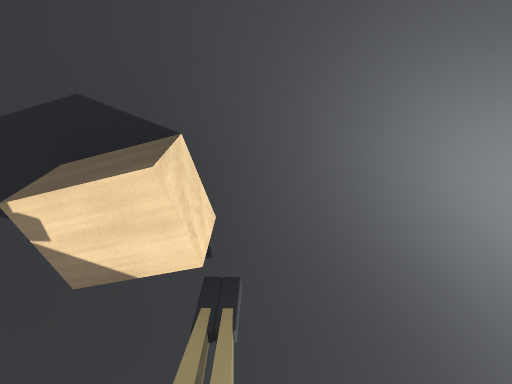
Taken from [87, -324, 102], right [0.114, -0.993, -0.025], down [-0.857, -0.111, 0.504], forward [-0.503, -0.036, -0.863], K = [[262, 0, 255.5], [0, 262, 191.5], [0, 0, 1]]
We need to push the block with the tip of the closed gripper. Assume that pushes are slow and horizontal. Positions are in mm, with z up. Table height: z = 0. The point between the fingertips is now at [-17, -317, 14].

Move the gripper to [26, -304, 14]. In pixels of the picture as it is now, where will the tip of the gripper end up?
[196, 207]

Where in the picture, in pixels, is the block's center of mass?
[126, 212]

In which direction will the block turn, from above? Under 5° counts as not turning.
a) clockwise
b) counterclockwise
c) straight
b

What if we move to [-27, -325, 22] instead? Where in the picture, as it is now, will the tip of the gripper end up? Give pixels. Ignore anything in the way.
[235, 311]

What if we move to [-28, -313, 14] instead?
[212, 296]

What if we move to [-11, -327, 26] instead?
[242, 296]
